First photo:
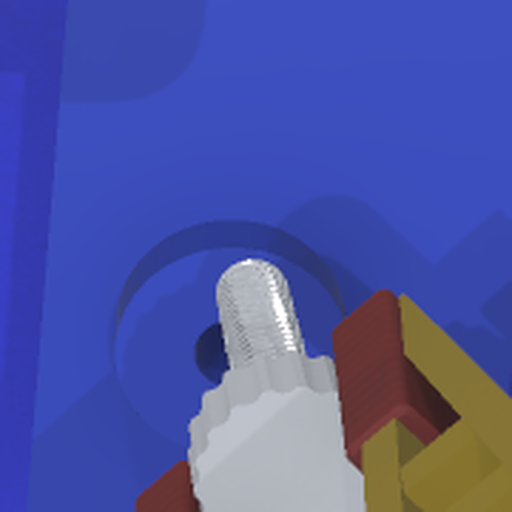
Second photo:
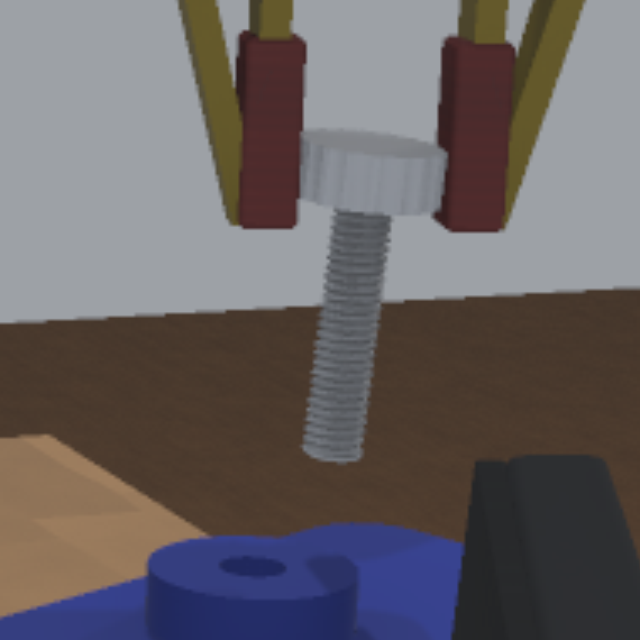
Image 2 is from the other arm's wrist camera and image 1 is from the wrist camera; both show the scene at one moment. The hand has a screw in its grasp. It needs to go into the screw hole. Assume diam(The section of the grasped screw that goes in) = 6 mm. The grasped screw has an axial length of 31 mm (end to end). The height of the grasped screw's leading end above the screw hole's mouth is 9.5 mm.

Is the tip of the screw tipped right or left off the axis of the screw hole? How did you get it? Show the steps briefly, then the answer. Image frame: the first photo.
Tip at [251, 290]
30 mm back along its center line: [293, 470]
If it were straight, that would be at [261, 476]
The difference has a component of 32.5 px right
At about 14.18 px/mm, that's 32.5 / 14.18 = 2.3 mm
Its back end leans asin(2.3 / 30) = 4° that way, so its tip points left
=> left

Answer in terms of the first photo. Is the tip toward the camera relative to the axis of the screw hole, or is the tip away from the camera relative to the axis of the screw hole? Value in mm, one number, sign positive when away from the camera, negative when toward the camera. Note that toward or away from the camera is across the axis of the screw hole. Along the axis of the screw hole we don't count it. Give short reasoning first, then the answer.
The first photo: tip at [251, 290], screw hole at [231, 353]
The second photo: tip at [331, 453], screw hole at [252, 566]
Let g be the gap along the axis, d the offset away from the first photo's camera, and s the offset to the right in the first photo
s ≈ 1.9 mm
In the first photo it looks -5.1 mm out along the axis: 0.46 g + 0.89 d - 0.01 s = -5.1
In the second photo it looks 11.4 mm out along the axis: 0.96 g - 0.25 d - 0.15 s = 11.4
Solving: g = 9.4 mm, d = -10.6 mm
=> -10.6

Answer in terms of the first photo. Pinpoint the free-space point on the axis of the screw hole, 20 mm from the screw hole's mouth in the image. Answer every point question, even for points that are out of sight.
[235, 469]

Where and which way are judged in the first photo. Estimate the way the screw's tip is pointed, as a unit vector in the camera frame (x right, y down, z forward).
[-0.07, -0.40, 0.91]

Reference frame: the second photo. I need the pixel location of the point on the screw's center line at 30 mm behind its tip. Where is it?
[370, 153]

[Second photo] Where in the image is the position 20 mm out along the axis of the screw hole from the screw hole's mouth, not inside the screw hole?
[262, 363]

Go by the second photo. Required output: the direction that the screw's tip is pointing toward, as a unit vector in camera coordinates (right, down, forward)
[-0.10, 0.97, 0.23]

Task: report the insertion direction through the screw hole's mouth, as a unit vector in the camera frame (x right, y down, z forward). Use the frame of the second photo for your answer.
[-0.03, 0.98, 0.20]

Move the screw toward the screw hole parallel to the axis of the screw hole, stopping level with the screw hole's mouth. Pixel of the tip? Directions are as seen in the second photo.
[326, 546]

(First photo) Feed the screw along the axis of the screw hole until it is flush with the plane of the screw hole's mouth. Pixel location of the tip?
[249, 242]

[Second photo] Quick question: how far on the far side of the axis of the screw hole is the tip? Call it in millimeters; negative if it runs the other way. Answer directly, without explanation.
8.1
